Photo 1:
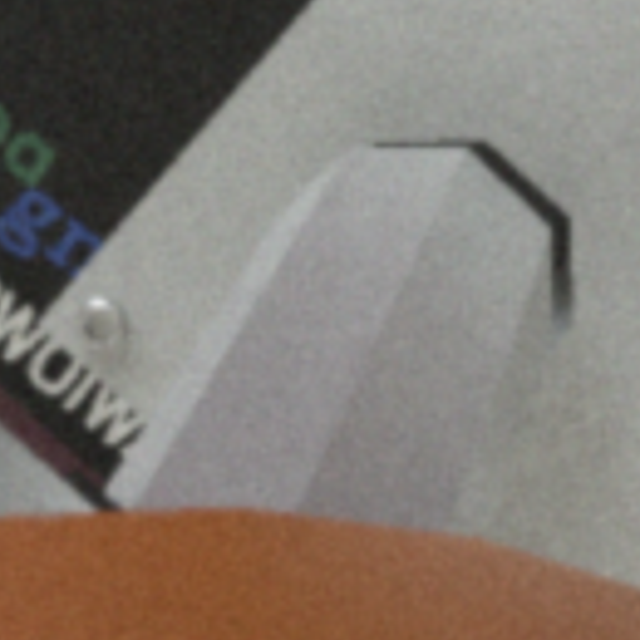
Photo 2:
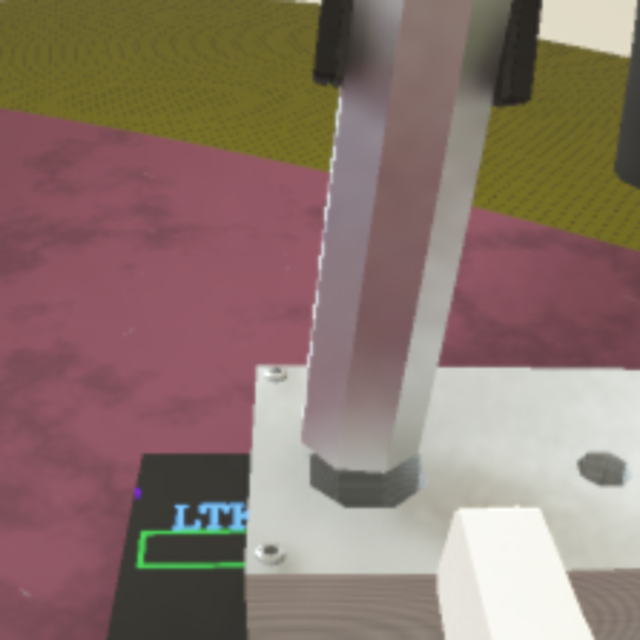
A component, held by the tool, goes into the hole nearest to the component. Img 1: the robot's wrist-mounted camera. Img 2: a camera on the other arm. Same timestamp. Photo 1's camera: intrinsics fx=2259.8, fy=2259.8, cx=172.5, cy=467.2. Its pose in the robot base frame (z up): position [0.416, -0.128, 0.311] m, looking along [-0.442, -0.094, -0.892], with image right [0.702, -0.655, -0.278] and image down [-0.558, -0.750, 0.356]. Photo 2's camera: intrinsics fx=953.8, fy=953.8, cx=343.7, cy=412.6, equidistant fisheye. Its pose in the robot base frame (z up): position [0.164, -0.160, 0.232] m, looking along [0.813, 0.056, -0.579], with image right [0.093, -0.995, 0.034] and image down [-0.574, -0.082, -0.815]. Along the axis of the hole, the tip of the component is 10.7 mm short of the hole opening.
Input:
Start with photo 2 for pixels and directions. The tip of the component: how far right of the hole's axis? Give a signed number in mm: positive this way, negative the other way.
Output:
-2.2
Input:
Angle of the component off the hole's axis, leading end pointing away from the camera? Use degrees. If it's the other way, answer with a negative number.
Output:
4
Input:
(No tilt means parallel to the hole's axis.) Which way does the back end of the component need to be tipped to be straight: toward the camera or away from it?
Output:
The back end needs to be tipped away from the camera.
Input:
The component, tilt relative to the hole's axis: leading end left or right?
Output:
left
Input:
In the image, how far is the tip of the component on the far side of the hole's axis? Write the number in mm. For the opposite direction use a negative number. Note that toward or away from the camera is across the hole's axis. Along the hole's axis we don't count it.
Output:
1.2
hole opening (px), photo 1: [437, 273]
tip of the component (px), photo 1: [412, 279]
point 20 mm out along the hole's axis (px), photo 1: [400, 331]
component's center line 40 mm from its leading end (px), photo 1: [327, 462]
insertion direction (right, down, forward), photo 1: [0.28, -0.36, 0.89]
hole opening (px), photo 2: [366, 470]
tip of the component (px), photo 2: [359, 431]
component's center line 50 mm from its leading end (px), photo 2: [390, 246]
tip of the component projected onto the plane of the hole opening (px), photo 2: [357, 466]
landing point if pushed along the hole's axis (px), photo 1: [431, 250]
